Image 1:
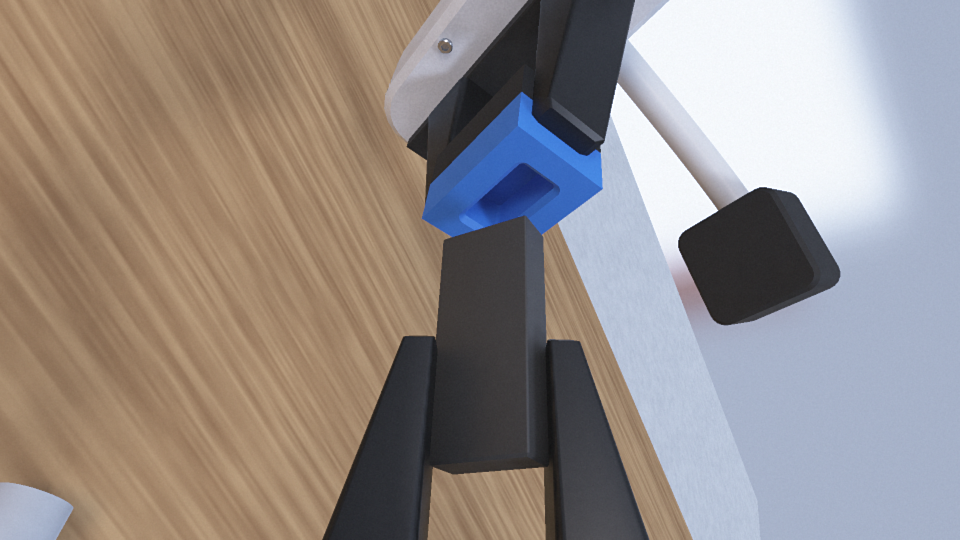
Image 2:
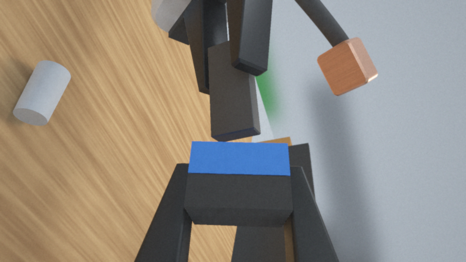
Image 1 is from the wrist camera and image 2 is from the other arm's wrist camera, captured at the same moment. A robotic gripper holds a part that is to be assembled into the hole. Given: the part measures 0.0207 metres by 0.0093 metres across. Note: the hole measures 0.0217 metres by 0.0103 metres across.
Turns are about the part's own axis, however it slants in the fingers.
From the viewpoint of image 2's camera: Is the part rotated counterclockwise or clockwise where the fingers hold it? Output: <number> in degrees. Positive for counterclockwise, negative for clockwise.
-29
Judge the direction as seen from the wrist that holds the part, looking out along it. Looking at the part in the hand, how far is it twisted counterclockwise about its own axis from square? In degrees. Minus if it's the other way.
29
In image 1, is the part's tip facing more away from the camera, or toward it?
Away
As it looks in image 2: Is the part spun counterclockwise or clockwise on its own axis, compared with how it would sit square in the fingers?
Clockwise
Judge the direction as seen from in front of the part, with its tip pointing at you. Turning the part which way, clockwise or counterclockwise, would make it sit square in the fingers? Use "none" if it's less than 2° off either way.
Counterclockwise
